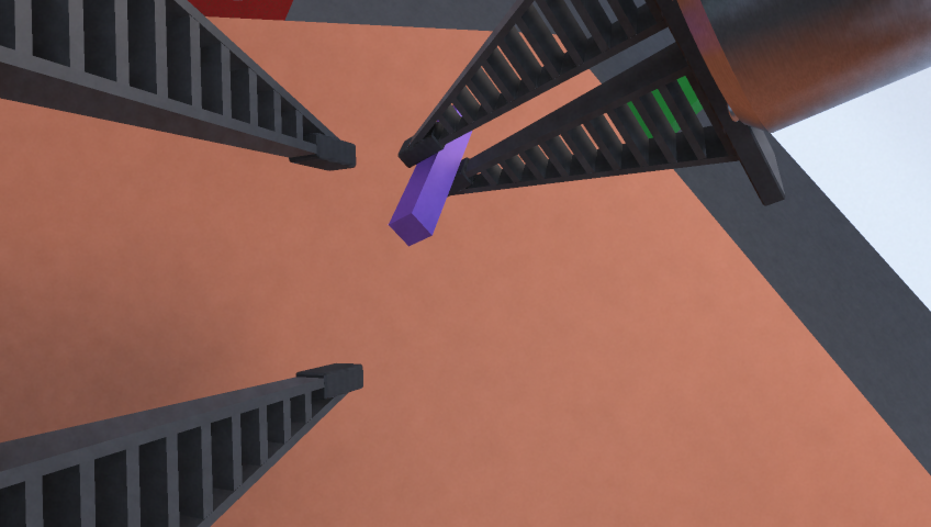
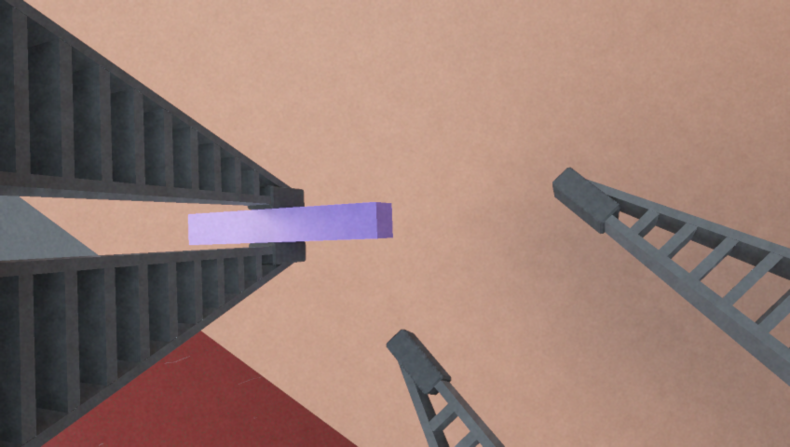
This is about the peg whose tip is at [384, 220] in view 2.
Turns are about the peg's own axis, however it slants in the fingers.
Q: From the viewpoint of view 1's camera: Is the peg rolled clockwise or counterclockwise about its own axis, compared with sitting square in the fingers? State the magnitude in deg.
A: 0°
